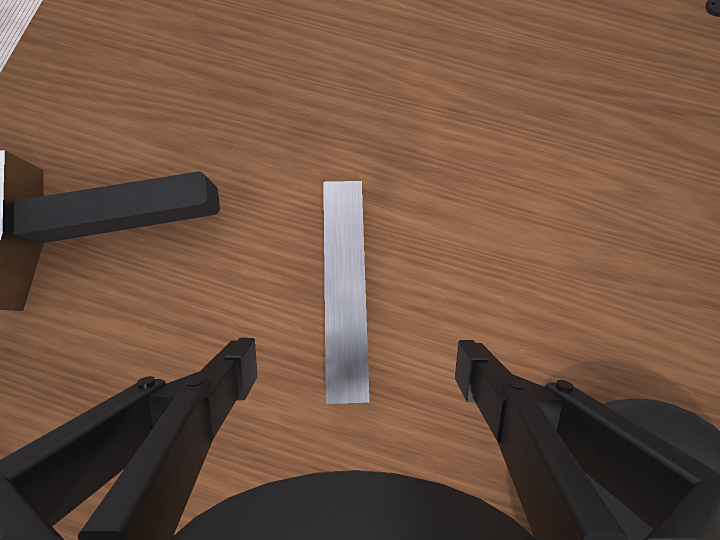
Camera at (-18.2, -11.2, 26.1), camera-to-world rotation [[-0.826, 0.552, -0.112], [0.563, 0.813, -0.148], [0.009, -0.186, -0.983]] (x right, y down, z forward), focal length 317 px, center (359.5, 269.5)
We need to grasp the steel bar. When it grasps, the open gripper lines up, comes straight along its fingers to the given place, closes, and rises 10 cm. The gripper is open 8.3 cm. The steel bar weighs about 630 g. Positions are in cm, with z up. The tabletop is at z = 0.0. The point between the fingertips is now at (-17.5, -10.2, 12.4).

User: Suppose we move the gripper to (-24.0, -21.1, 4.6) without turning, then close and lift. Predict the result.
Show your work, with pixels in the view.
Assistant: Open fingertips: (289, 169) and (402, 171)
Their height above the table: 4.6 cm
Way in: clear.
Between the pads: nothing. They close 3.1 cm short of it.
Answer: The fingers miss it, and close on air.

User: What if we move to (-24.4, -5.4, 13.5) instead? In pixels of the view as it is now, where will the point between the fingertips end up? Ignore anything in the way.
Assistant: (575, 365)

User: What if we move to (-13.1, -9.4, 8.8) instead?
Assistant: (293, 416)

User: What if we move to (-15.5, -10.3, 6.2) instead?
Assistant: (328, 367)

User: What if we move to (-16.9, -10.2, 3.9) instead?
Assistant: (348, 353)
